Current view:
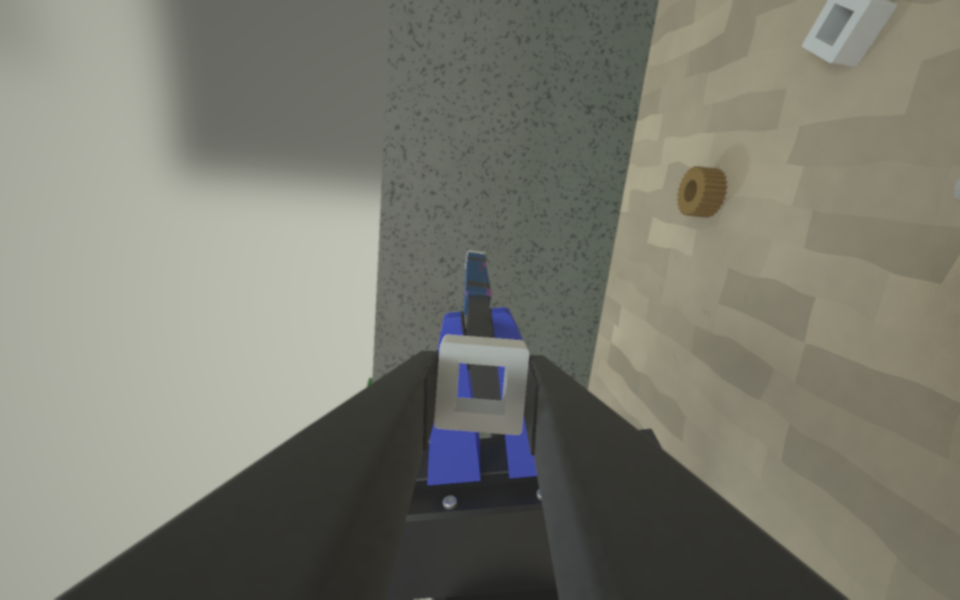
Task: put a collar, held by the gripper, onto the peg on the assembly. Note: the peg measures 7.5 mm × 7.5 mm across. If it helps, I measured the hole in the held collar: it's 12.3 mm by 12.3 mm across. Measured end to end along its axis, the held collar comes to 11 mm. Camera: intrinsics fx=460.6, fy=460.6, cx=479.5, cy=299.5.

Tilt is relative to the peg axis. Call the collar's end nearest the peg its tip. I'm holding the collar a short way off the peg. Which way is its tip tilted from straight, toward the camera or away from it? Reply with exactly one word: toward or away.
away

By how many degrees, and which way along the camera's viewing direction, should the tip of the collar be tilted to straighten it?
10° toward the camera

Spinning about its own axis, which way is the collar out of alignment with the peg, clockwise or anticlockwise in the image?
It's out anticlockwise.

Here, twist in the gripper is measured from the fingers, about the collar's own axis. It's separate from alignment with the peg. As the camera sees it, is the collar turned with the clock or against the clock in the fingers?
with

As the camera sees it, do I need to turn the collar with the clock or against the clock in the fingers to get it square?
against

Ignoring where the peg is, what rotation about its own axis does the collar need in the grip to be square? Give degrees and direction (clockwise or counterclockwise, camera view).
2° counterclockwise

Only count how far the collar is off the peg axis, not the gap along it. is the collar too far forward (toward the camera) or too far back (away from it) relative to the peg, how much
too far back, 3.1 mm
